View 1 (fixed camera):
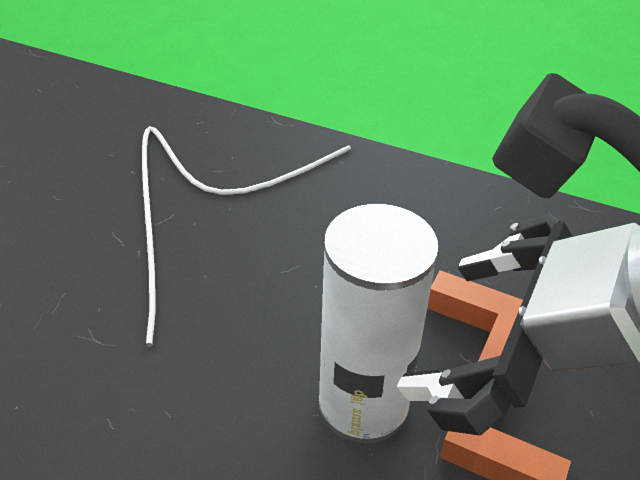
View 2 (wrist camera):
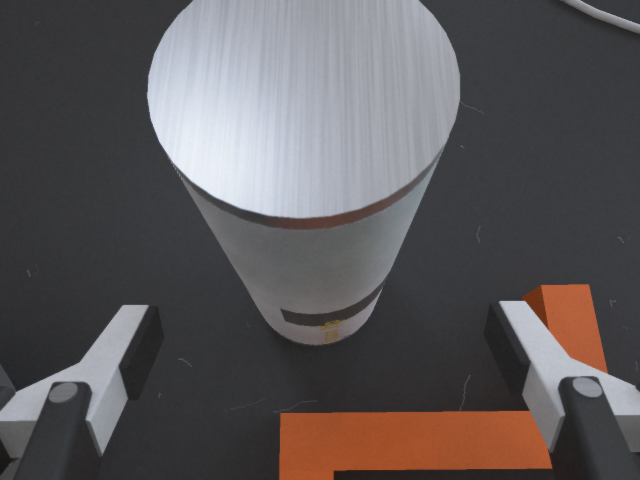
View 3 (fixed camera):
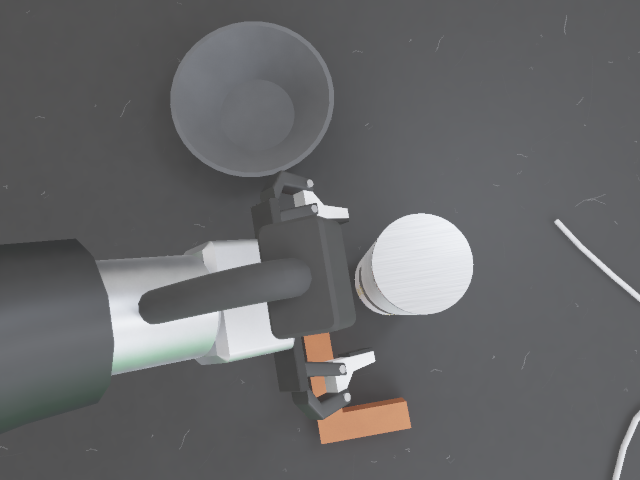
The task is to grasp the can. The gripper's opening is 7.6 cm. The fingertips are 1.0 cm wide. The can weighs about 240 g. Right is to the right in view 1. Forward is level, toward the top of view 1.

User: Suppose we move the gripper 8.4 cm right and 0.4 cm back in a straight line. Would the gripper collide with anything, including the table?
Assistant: No.
